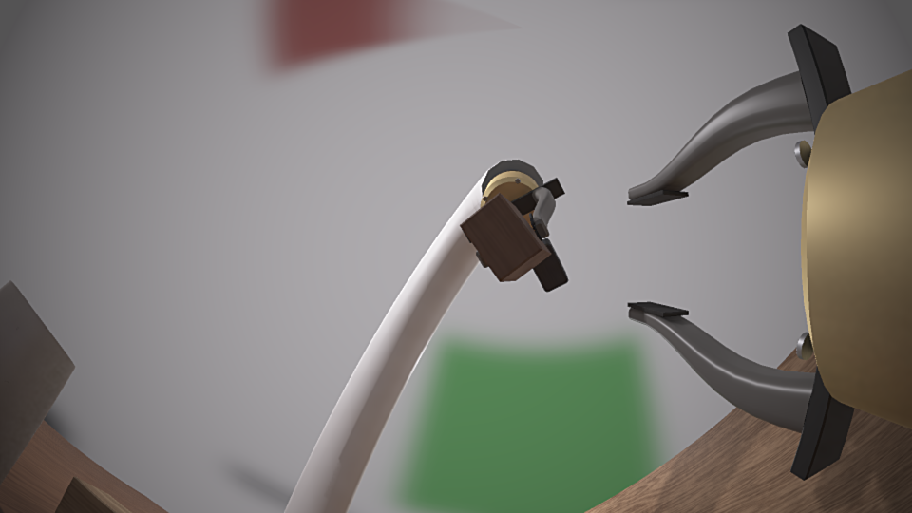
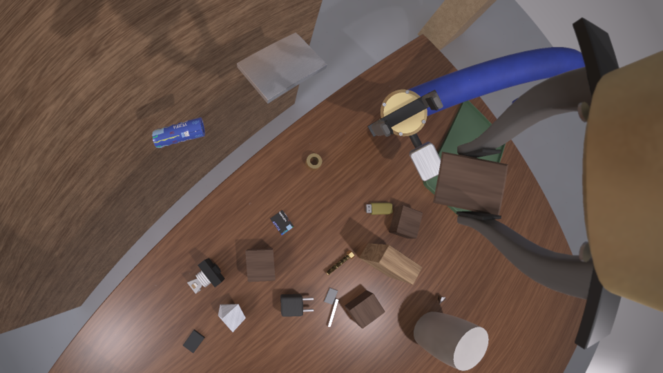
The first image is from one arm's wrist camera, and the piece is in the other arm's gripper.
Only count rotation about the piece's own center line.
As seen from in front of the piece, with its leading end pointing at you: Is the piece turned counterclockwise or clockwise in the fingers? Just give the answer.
counterclockwise

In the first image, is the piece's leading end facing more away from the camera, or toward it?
toward

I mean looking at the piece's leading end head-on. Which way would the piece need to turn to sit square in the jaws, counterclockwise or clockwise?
clockwise

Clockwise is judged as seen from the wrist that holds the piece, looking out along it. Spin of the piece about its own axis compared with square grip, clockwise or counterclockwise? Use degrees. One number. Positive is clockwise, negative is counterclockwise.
11
